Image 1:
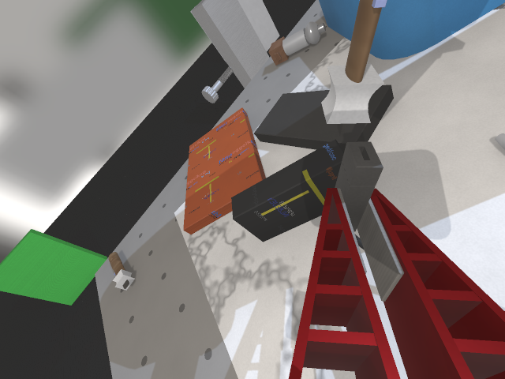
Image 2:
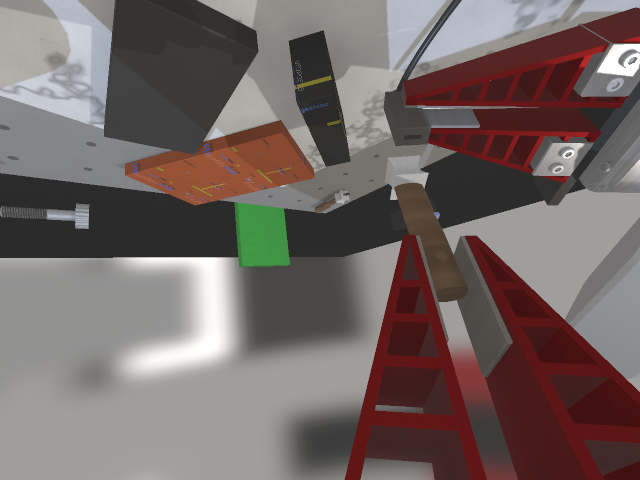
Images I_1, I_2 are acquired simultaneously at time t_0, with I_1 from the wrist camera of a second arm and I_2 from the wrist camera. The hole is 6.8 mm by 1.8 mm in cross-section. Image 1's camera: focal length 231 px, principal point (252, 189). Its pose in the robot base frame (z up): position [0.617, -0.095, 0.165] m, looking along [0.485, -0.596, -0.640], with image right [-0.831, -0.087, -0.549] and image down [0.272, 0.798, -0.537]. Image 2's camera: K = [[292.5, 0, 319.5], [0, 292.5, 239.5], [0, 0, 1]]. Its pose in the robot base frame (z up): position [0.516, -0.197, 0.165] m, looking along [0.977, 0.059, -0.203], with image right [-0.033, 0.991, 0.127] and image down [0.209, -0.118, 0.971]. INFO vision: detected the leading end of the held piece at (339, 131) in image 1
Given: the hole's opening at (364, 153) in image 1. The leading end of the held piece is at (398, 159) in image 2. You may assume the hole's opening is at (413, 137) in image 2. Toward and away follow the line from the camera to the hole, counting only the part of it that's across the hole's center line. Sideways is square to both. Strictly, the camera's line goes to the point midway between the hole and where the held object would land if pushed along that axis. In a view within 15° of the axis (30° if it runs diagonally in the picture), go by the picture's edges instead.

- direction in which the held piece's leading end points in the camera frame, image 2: [-0.05, -0.76, 0.65]
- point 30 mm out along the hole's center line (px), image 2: (432, 185)
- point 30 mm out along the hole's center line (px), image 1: (402, 40)
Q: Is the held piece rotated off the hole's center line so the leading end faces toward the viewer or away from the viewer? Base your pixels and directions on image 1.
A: away
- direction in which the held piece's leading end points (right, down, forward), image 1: [0.08, 0.67, 0.74]
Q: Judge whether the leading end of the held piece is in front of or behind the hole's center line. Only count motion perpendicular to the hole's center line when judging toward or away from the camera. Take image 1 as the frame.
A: behind
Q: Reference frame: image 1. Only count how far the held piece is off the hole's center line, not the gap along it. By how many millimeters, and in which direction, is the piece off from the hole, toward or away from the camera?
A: 2.8 mm away from the camera
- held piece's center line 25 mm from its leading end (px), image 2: (413, 200)
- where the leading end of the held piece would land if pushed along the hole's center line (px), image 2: (396, 153)
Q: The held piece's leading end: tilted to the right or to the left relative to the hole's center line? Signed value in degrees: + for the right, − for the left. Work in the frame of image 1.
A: -1
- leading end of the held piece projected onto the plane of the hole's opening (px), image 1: (337, 142)
